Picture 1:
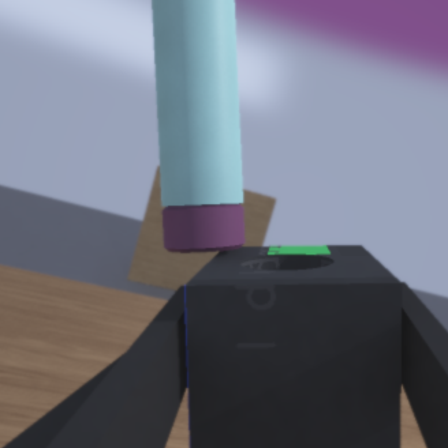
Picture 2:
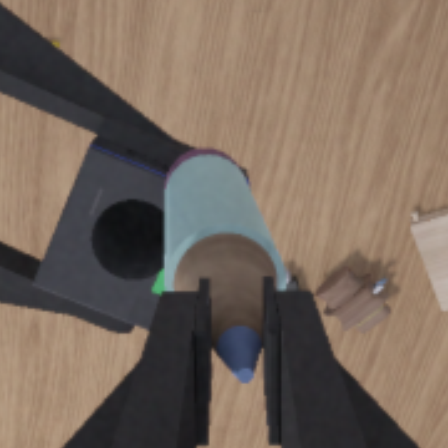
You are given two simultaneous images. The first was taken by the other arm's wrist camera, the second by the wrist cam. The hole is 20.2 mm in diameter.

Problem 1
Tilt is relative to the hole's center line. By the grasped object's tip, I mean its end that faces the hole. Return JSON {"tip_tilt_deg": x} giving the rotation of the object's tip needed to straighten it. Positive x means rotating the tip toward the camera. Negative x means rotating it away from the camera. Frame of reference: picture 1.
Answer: {"tip_tilt_deg": -2.8}
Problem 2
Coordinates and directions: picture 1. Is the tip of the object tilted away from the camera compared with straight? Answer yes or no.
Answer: no
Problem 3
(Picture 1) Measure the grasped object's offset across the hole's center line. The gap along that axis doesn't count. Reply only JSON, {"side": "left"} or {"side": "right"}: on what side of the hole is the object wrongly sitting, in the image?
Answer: {"side": "left"}
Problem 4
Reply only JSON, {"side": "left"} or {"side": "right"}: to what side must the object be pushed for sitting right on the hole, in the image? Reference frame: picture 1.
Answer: {"side": "right"}
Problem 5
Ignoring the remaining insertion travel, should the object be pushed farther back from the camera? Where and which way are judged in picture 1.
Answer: No.
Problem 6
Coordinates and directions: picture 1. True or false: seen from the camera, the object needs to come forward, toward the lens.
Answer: True
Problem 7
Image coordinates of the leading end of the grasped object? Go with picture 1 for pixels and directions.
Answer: (205, 248)
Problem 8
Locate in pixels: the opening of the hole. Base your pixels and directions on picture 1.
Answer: (286, 261)
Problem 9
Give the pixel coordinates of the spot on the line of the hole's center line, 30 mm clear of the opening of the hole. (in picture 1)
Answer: (284, 118)
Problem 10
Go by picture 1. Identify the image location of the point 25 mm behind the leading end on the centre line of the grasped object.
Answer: (200, 142)
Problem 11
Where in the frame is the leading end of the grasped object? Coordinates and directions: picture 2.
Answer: (205, 186)
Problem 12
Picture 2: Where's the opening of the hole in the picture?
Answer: (133, 240)
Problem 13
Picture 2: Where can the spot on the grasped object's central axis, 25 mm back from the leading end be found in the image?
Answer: (210, 211)
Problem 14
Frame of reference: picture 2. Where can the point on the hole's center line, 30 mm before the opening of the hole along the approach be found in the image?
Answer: (120, 281)
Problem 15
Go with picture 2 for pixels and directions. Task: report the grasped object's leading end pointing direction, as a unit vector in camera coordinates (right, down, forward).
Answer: [-0.08, -0.18, 0.98]
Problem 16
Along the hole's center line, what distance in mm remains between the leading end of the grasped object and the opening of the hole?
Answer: 1 mm
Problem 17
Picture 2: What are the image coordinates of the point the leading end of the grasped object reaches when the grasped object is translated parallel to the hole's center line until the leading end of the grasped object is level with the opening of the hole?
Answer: (205, 184)
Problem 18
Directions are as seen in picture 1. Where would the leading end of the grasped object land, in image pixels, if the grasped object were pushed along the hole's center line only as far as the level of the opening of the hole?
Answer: (205, 254)
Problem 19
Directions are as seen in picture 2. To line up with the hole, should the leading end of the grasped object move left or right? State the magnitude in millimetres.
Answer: 17 mm left
